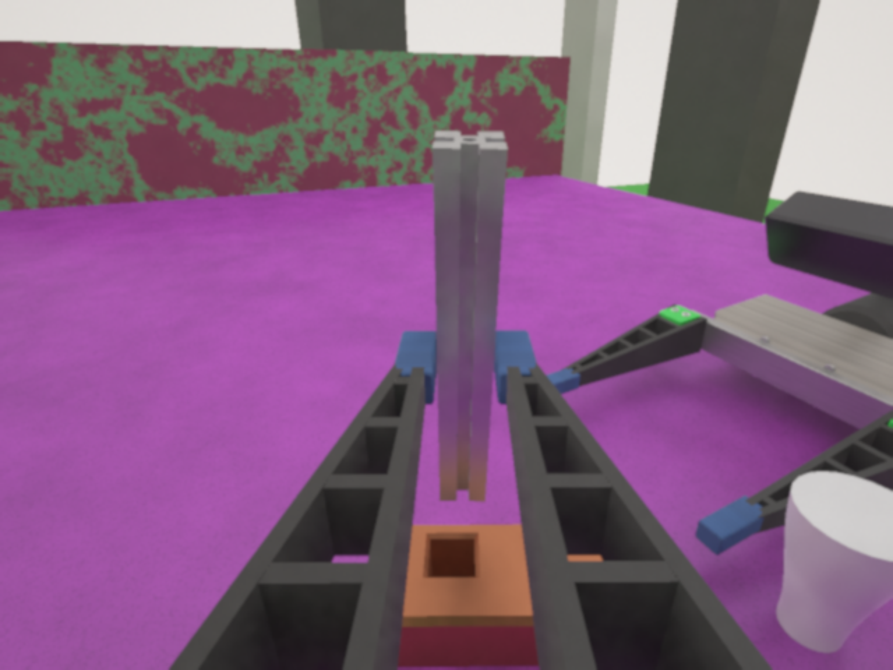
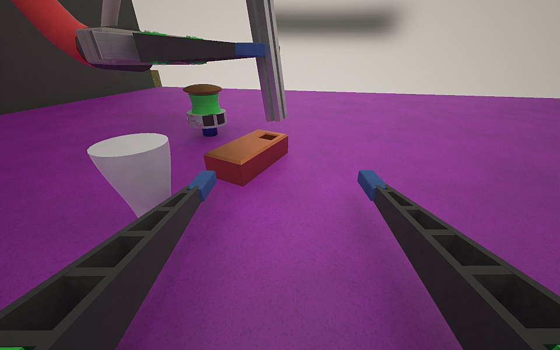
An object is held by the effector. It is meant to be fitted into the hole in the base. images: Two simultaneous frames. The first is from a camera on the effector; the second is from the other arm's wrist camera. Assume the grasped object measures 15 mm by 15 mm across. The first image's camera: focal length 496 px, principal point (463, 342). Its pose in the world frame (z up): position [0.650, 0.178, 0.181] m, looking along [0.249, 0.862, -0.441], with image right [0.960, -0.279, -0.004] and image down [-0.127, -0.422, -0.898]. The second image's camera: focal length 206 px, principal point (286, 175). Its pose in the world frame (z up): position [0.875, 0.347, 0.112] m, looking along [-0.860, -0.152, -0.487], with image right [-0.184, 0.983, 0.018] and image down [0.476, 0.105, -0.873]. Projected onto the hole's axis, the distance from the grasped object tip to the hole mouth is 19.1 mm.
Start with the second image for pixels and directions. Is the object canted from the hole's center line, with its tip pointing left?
No
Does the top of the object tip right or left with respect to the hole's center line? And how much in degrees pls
Left, 8.2 deg
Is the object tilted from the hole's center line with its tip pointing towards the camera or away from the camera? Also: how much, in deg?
Towards, 3.6 deg
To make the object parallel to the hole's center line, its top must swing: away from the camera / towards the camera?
Towards
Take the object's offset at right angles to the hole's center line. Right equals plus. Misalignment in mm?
9.3 mm
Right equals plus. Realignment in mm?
-9.3 mm
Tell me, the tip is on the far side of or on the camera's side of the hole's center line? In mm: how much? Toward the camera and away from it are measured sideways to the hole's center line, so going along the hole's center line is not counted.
Camera's side, 9.7 mm
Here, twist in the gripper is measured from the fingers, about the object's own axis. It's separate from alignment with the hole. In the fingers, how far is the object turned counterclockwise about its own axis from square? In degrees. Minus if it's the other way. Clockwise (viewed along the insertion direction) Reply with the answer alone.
-0.1
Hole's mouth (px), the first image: (451, 554)
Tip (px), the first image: (462, 482)
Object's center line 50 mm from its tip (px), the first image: (464, 366)
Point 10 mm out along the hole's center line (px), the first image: (451, 532)
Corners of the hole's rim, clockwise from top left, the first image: (430, 535), (474, 535), (475, 574), (427, 574)
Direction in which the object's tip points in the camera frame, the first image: [-0.01, 0.82, 0.57]
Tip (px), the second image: (277, 119)
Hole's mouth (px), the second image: (267, 136)
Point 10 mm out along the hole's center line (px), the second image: (267, 126)
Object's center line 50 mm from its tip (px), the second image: (268, 59)
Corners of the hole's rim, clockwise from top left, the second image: (257, 137), (265, 132), (278, 135), (270, 139)
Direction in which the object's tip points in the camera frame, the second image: [0.13, 0.89, 0.44]
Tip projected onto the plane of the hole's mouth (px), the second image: (277, 139)
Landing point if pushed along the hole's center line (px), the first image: (462, 524)
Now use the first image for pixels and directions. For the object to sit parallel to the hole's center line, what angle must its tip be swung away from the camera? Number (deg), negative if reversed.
-8.8
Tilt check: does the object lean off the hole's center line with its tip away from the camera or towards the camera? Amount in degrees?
Away, 8.8 deg
